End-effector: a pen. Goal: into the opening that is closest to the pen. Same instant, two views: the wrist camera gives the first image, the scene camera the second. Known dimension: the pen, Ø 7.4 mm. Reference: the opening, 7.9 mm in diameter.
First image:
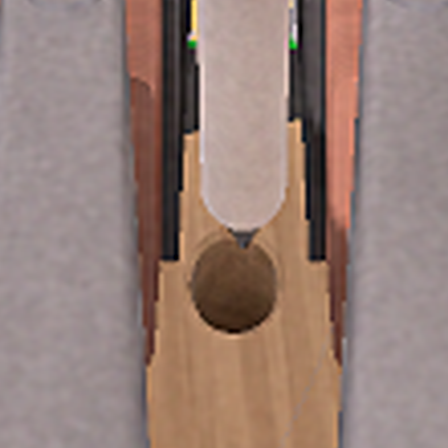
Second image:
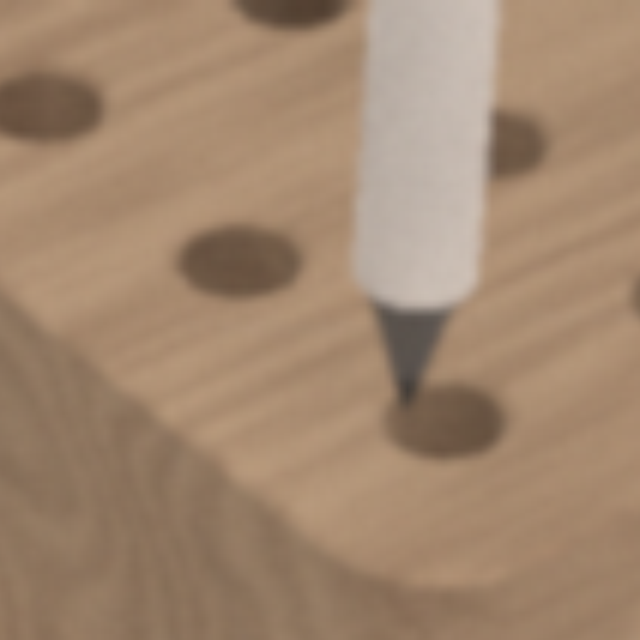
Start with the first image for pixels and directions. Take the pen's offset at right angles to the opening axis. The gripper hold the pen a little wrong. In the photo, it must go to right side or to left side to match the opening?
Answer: Left side
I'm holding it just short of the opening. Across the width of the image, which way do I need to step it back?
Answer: To the left.
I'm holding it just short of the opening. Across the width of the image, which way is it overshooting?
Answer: To the right.
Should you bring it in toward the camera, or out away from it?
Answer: In toward the camera
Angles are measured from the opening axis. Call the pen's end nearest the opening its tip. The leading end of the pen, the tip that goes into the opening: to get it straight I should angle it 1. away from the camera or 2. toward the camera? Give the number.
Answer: 2
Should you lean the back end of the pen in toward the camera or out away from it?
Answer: away
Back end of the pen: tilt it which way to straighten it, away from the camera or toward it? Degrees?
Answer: Away from the camera, 4°
